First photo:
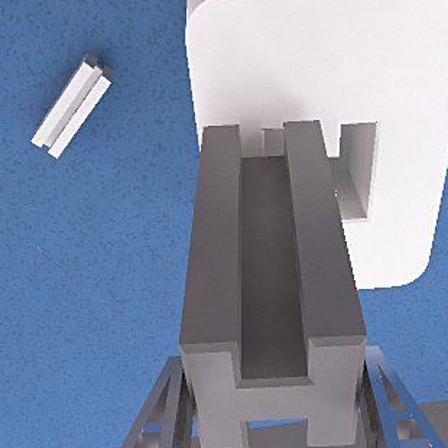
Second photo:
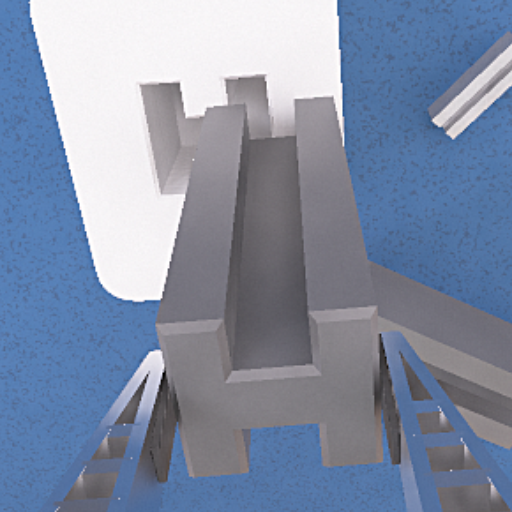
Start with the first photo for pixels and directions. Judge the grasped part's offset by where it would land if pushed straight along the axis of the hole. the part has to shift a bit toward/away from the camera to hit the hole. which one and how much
away, 8 mm
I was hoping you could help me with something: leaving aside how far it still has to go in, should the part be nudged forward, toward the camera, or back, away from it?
back
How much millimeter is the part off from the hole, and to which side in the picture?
16 mm to the left
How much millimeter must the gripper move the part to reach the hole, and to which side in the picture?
16 mm to the right
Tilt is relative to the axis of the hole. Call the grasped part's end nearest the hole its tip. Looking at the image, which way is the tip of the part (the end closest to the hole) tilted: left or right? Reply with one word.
right
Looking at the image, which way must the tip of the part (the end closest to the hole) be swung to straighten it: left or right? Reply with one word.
left
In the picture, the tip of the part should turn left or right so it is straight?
left
